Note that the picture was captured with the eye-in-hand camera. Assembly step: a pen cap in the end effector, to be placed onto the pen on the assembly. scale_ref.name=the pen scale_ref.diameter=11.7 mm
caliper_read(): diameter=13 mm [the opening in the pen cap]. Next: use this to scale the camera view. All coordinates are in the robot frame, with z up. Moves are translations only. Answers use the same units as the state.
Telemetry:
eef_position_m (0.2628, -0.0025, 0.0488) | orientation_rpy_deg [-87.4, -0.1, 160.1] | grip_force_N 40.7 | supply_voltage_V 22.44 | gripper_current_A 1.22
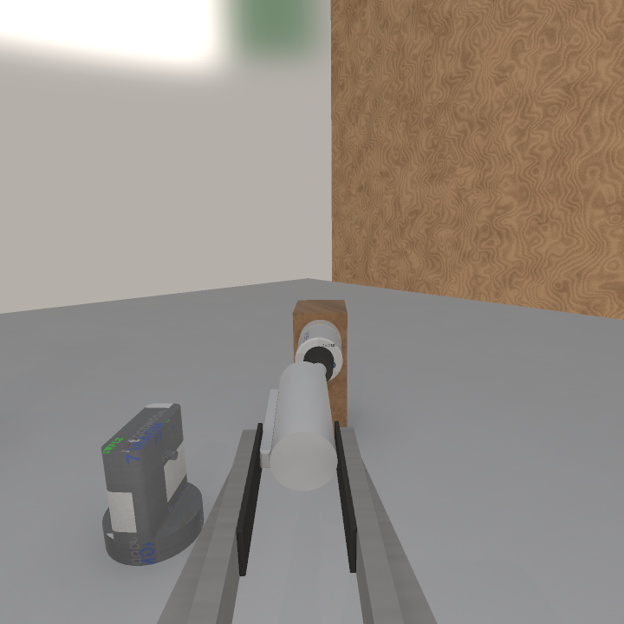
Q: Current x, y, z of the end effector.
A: (0.2628, -0.0025, 0.0488)
